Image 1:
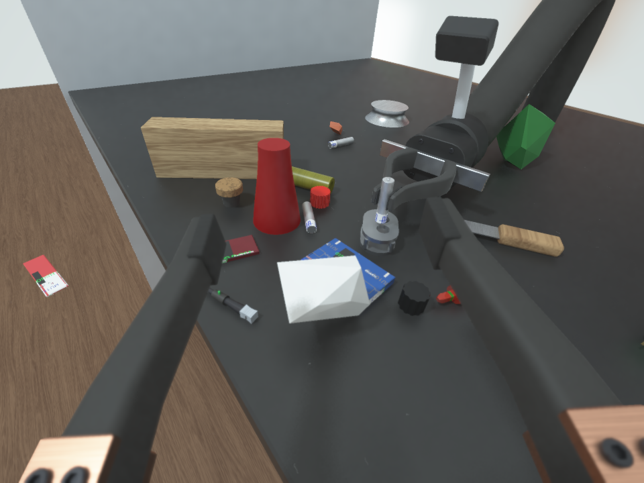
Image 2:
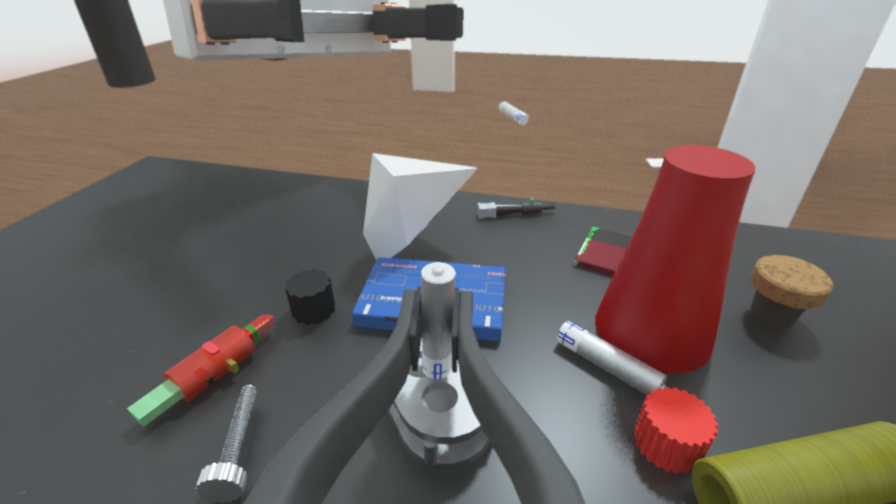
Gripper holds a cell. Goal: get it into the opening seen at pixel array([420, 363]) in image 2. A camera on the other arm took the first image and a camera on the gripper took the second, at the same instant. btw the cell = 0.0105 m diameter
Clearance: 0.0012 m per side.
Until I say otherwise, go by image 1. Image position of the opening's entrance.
[383, 229]
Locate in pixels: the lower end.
[380, 220]
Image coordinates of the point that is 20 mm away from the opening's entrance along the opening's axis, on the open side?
[387, 211]
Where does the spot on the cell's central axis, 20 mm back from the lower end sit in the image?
[384, 202]
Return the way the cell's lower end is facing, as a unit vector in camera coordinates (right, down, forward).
[-0.02, 0.78, 0.63]
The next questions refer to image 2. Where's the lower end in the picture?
[436, 368]
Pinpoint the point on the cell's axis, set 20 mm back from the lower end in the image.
[437, 328]
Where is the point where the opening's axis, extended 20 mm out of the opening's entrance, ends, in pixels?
[417, 325]
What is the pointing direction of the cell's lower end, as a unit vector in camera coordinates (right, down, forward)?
[-0.01, 0.83, 0.56]
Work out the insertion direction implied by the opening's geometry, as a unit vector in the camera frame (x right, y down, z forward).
[0.02, 0.83, 0.56]
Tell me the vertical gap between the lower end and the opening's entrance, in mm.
3.9
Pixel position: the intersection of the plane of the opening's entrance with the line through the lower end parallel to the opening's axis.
[436, 375]
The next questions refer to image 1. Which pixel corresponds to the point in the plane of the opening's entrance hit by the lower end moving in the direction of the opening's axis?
[379, 223]
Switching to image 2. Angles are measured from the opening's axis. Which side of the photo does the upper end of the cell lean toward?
The right.
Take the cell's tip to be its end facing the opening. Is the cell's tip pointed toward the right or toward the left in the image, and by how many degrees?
Toward the left, 2°
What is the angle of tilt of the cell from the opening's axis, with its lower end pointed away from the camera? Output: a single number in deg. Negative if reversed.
0
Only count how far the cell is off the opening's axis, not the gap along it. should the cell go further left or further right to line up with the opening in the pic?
further left
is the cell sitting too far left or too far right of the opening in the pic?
too far right
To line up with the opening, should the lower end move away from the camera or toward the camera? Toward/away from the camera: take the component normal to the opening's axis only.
away
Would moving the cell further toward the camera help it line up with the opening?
No
